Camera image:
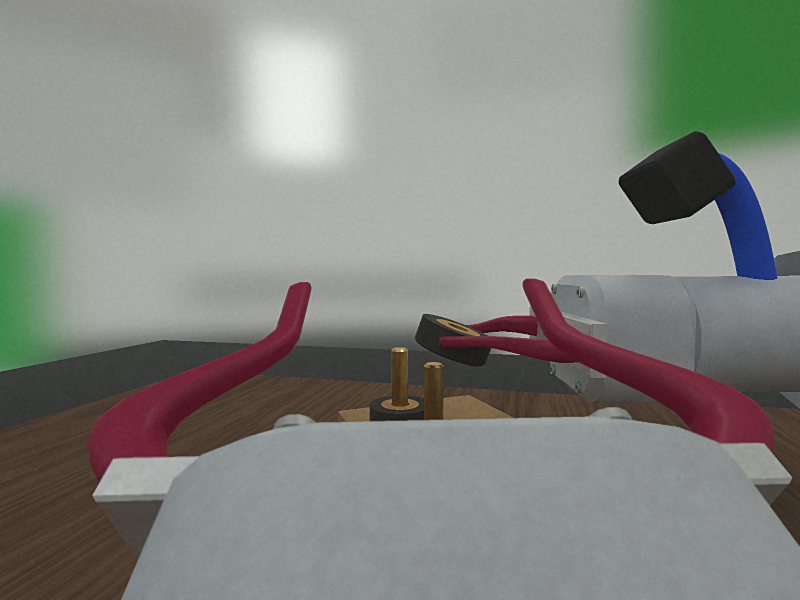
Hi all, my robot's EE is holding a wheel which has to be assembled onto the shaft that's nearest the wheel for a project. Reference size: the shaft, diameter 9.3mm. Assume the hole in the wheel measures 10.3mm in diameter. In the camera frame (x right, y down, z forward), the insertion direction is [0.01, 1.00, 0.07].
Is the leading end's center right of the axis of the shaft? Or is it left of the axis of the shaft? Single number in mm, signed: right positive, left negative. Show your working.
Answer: Leading end at [449, 351], shaft at [433, 363]
Gap along the axis ≈ 5.9 mm
Pushed straight on, it lands at [449, 363]
Its miss has a component of 15.6 px right
Scale that way ≈ 2.13 px/mm
Offset = 15.6 / 2.13 = 7.3 mm
=> 7.3
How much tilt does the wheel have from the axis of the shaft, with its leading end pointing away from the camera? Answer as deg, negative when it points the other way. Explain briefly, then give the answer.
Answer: If it were straight, the wheel would be seen about 80° from end-on
It's seen about 79° from end-on
Its top leans 80 - 79 = 1° towards the camera, so its leading end points away from the camera
=> 1
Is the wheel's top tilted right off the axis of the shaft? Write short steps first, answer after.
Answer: Leading end at [449, 351]
10 mm back along its center line: [456, 331]
If it were straight, that would be at [449, 330]
The difference has a component of 7.3 px right
At about 2.15 px/mm, that's 7.3 / 2.15 = 3.4 mm
Its top leans asin(3.4 / 10) = 20° that way, so its leading end points left
=> Yes
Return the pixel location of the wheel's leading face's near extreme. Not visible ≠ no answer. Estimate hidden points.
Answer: [449, 359]
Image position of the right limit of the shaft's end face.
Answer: [441, 363]
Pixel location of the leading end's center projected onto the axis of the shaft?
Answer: [433, 351]
